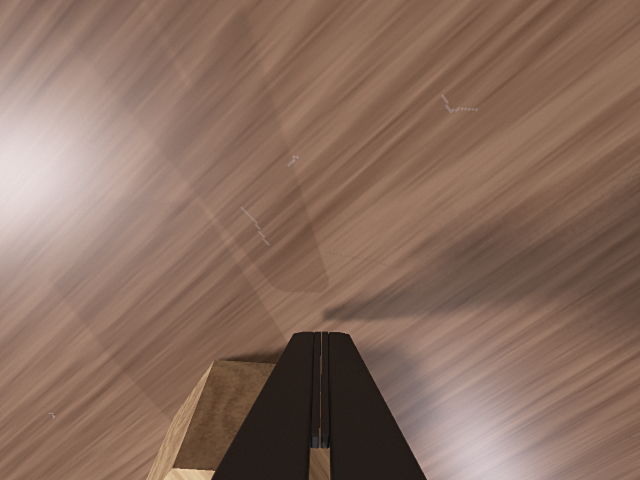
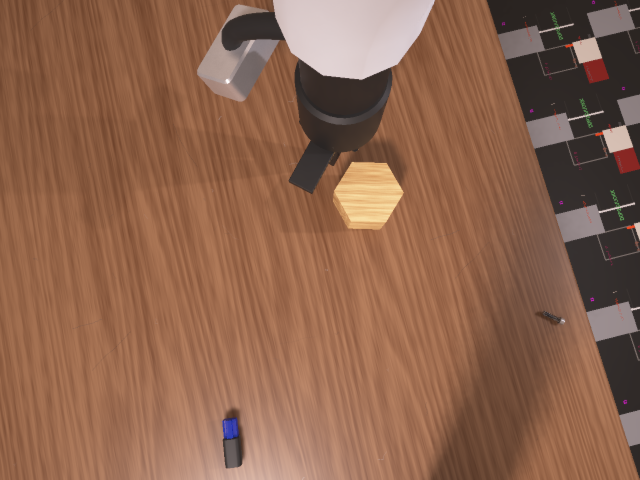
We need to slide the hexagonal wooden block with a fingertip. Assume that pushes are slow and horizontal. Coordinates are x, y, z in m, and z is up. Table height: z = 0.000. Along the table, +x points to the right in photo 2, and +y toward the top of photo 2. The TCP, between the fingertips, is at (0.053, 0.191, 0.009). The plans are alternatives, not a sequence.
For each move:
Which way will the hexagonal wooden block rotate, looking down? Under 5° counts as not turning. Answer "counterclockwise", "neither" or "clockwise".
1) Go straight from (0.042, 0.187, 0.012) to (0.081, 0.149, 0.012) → neither
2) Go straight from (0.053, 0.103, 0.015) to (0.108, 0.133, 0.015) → counterclockwise
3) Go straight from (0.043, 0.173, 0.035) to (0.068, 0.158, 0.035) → neither
